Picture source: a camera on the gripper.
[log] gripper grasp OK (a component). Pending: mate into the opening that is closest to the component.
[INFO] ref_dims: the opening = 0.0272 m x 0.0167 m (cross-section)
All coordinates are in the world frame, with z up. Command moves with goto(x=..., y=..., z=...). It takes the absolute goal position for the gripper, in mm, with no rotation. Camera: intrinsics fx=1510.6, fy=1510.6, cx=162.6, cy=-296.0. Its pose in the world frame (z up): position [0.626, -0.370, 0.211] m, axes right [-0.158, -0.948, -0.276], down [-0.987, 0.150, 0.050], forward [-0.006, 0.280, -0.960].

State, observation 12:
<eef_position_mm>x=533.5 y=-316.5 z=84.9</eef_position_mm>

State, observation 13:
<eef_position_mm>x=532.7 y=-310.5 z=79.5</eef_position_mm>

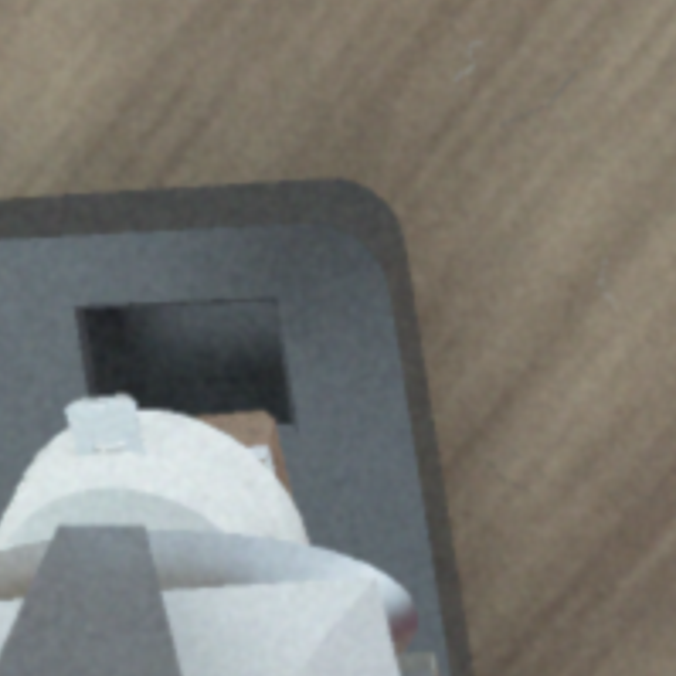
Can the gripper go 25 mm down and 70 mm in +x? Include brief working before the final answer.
Now at x=532.7 y=-310.5 z=79.5
Move by x=70.0 y=0.0 z=-25.0
x: 532.7 + 70.0 = 602.7
y: -310.5 + 0.0 = -310.5
z: 79.5 - 25.0 = 54.5
Final answer: goto(x=602.7, y=-310.5, z=54.5)
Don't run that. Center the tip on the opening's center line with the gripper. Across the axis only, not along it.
goto(x=532.3, y=-302.6, z=79.5)
